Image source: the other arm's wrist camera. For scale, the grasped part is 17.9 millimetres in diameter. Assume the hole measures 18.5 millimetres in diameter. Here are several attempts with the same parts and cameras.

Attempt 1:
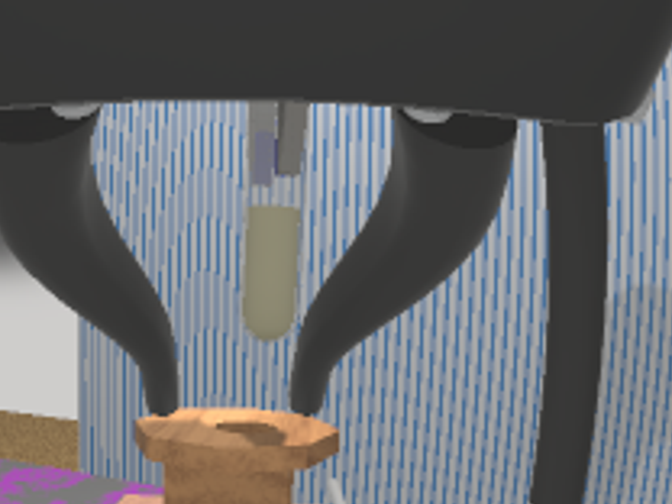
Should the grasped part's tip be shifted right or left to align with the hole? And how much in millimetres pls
left, 5 mm

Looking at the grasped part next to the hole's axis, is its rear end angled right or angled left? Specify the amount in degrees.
right, 1°

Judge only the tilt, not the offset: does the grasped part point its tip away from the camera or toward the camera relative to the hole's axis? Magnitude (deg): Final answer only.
0°

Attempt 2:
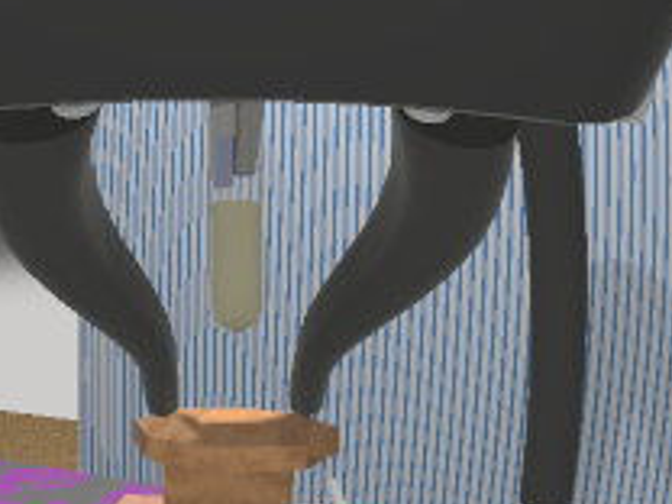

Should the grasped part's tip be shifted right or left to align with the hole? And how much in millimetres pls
right, 3 mm

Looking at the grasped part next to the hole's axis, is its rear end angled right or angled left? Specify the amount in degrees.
left, 2°

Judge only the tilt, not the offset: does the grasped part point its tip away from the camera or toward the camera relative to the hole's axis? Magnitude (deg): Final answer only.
toward, 9°

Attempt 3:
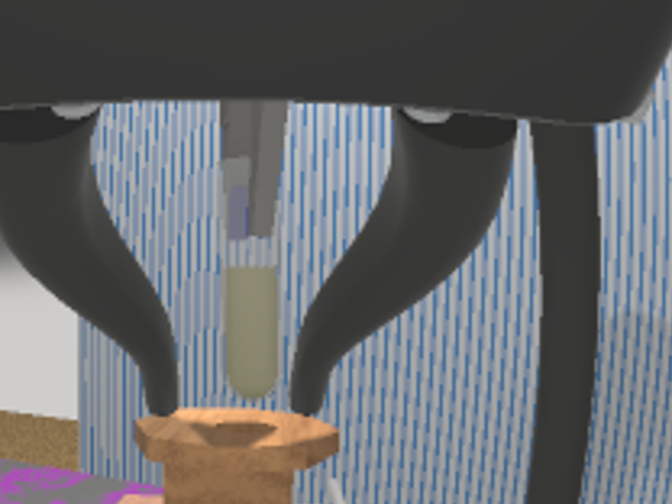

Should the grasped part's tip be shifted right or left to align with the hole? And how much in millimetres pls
left, 2 mm

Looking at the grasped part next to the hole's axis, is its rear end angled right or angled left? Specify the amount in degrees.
left, 3°

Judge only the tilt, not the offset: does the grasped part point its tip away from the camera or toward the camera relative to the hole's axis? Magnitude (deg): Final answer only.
0°

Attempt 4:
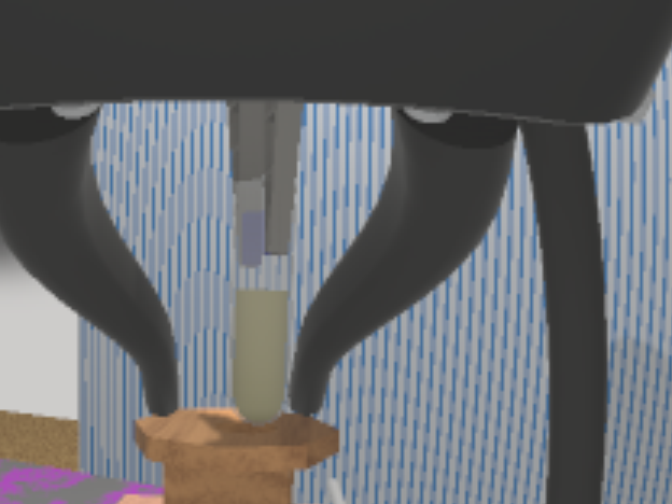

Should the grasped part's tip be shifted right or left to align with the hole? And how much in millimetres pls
left, 3 mm

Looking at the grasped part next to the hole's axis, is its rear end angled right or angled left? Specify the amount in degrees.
0°

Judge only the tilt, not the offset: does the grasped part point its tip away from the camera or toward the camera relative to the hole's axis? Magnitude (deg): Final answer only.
0°

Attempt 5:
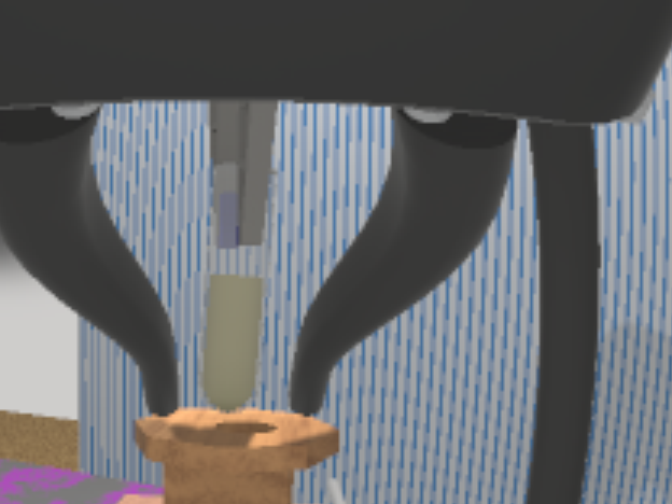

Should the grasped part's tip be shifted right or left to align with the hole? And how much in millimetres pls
right, 6 mm

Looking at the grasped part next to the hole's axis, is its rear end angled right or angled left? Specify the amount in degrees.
right, 3°

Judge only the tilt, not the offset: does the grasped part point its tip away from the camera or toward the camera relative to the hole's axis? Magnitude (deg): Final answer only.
toward, 1°

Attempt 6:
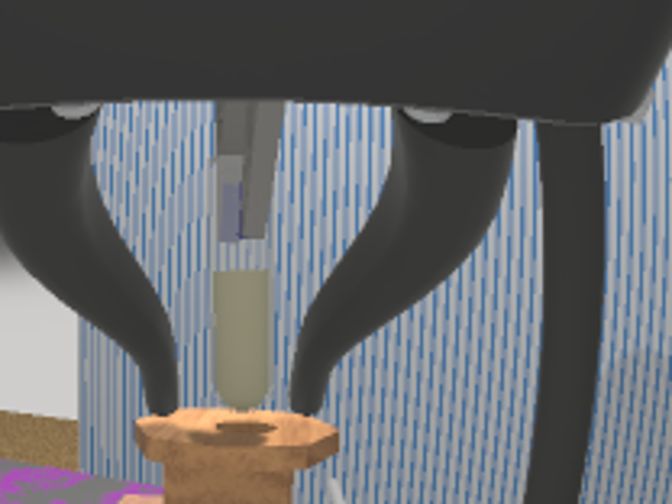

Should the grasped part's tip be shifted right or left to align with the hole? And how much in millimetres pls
right, 1 mm

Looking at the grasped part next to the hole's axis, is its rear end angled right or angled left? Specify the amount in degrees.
left, 2°

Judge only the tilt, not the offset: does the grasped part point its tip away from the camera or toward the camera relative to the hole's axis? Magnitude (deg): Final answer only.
0°

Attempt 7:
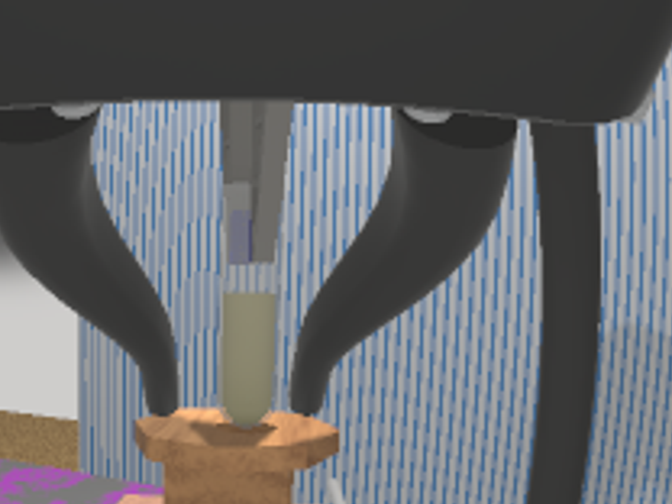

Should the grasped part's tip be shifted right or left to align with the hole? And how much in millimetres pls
0 mm

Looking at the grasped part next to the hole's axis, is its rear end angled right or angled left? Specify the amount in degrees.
0°

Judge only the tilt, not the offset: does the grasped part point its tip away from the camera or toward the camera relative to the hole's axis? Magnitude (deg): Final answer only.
0°
